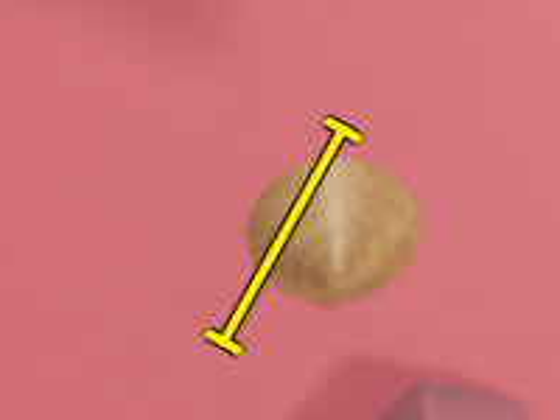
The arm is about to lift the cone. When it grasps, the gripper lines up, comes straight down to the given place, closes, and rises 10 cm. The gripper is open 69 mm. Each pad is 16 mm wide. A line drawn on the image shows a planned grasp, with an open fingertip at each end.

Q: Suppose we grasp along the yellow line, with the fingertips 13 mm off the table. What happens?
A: It slips out as the fingers close.
